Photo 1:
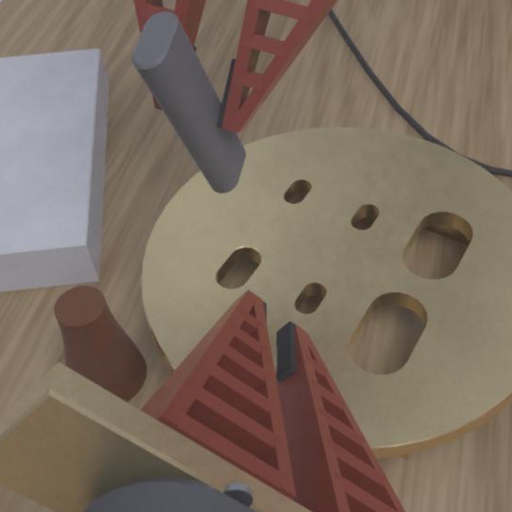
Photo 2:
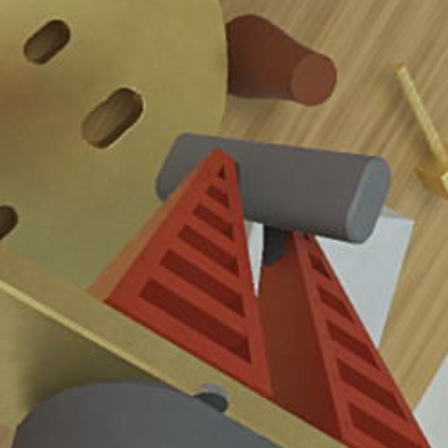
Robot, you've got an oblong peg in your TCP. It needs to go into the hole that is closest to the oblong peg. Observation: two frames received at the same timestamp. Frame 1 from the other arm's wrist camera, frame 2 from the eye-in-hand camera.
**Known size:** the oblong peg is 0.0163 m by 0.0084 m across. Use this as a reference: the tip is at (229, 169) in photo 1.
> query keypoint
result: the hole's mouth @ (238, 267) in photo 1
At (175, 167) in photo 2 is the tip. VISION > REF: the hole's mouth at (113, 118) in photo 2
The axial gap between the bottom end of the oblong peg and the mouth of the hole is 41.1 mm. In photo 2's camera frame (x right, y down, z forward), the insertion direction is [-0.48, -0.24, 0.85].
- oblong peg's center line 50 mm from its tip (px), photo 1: (157, 44)
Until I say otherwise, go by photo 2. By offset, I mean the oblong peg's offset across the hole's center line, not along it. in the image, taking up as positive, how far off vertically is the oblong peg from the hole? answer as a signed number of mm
-1 mm
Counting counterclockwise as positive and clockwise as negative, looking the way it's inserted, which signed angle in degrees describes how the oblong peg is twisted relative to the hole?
13.8°
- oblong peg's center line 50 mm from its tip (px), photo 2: (362, 199)
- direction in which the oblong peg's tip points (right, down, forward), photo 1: [0.26, 0.43, 0.86]
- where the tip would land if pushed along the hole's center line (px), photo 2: (111, 123)
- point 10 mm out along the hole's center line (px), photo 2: (127, 127)
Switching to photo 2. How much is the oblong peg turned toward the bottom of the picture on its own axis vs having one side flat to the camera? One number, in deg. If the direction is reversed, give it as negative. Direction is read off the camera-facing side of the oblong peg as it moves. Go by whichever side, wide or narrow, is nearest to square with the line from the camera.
-19.9
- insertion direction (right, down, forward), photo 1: [0.03, 0.64, 0.77]
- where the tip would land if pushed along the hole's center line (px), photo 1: (238, 263)
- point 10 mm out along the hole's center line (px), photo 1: (236, 246)
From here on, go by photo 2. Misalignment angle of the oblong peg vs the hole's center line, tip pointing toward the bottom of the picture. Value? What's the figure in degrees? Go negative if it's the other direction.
+6.5
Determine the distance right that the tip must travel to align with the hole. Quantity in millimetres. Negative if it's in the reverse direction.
+1
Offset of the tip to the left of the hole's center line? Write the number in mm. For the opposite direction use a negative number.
+1
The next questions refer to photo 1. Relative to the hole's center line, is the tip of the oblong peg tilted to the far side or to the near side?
far side
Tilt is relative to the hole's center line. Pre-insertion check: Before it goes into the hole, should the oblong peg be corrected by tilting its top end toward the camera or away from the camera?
Its top end should be tilted 11.6° away from the camera.
